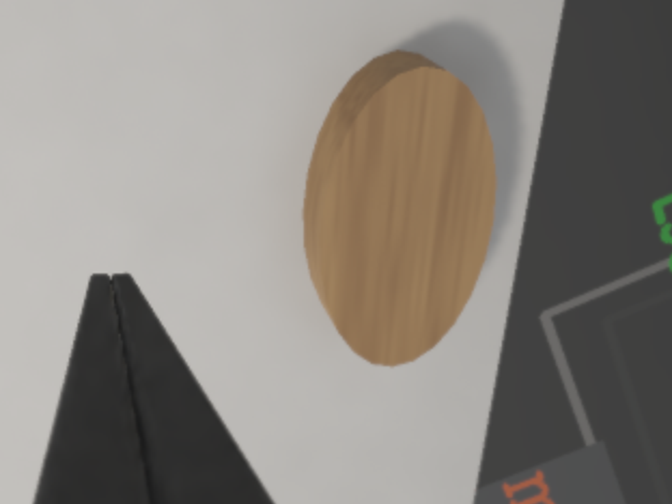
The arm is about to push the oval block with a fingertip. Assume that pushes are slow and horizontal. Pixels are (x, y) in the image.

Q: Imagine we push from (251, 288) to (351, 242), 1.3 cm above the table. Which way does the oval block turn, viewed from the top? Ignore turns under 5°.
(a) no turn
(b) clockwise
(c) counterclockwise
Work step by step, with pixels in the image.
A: In the image, it goes mostly right.
The center of mass is at (395, 215). Projected to the push's height, it's at (399, 220).
The push's line passes through the center of mass.
Pushing right, through the center of mass, slides it with almost no turn.
Answer: a
